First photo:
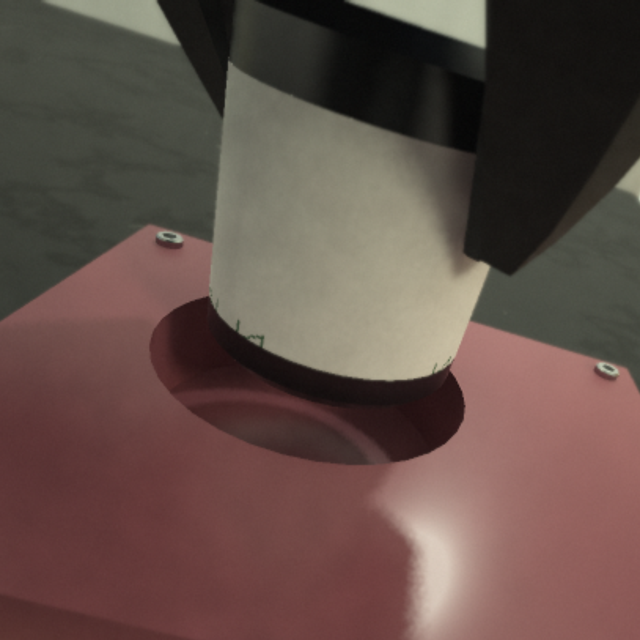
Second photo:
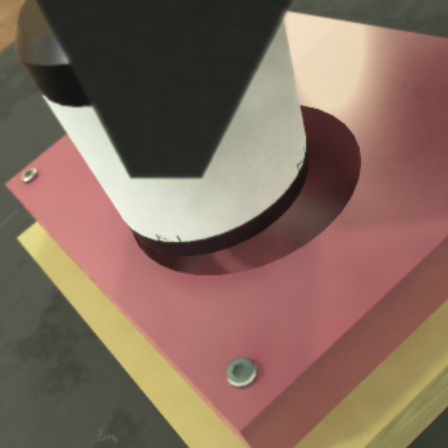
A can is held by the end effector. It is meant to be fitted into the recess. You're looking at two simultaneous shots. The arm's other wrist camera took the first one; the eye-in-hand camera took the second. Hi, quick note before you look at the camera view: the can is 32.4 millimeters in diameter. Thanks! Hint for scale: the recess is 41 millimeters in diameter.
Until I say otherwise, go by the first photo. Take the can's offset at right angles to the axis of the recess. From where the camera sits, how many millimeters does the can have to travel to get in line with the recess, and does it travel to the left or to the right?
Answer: 1 mm, to the left

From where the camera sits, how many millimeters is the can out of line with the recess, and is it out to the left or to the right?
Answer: 1 mm, to the right

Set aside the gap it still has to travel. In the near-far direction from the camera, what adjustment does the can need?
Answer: Move it nearer the camera.
